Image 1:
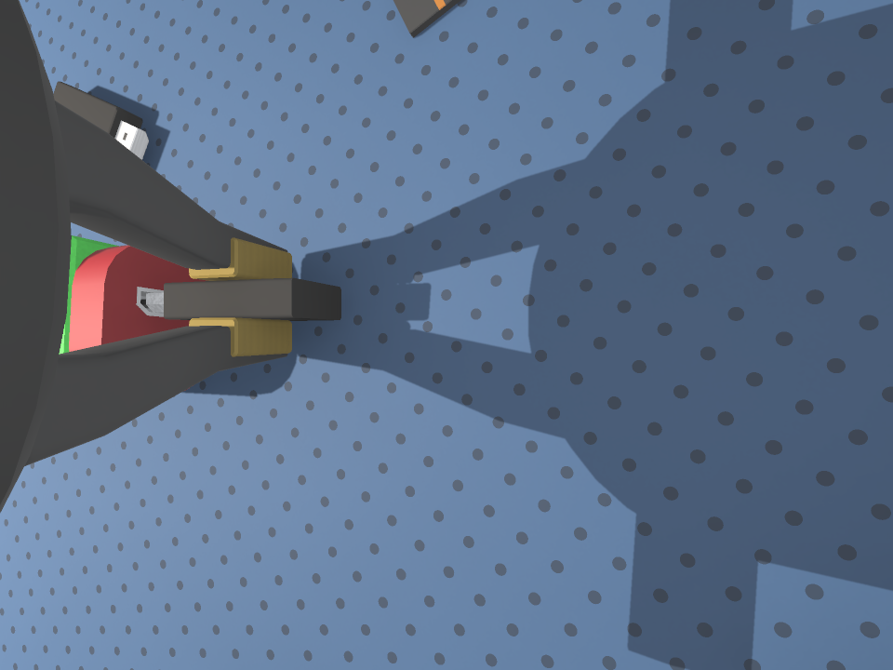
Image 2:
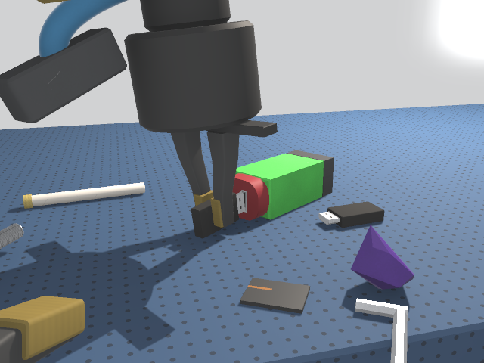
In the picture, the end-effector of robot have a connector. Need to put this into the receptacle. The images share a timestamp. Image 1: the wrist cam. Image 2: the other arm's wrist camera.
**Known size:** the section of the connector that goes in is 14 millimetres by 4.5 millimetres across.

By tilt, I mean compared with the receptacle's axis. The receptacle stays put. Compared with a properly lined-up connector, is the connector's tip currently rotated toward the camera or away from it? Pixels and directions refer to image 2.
The tip is rotated 3° toward the camera.
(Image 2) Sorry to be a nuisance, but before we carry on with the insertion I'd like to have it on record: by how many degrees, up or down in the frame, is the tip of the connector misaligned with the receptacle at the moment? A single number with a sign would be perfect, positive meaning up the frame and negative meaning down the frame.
+5°
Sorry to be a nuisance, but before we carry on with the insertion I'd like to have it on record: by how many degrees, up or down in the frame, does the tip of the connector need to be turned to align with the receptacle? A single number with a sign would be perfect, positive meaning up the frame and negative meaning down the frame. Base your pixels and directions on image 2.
-5°
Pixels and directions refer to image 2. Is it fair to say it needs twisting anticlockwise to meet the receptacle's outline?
No
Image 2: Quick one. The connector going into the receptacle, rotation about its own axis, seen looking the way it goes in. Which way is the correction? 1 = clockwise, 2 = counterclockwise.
1
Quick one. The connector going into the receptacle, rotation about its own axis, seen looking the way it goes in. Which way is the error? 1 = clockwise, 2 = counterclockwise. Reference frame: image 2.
2
